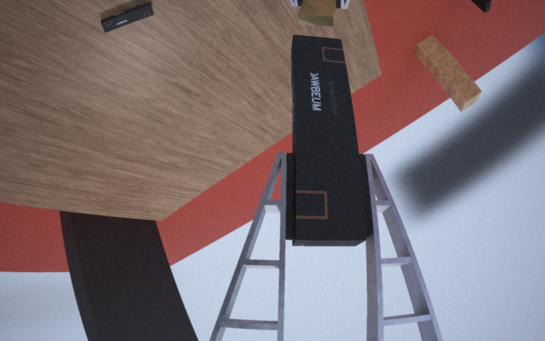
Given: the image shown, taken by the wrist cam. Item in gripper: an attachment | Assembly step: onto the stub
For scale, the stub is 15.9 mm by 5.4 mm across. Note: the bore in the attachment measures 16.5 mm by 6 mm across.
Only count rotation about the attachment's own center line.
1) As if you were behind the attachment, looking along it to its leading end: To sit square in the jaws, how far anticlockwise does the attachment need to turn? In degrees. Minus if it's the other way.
4

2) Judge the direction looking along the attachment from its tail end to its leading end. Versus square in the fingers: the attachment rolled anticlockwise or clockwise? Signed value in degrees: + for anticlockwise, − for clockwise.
-4

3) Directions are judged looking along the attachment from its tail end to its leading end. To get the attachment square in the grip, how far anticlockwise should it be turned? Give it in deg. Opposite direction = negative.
4

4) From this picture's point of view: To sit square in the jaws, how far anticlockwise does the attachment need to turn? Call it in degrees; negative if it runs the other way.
4
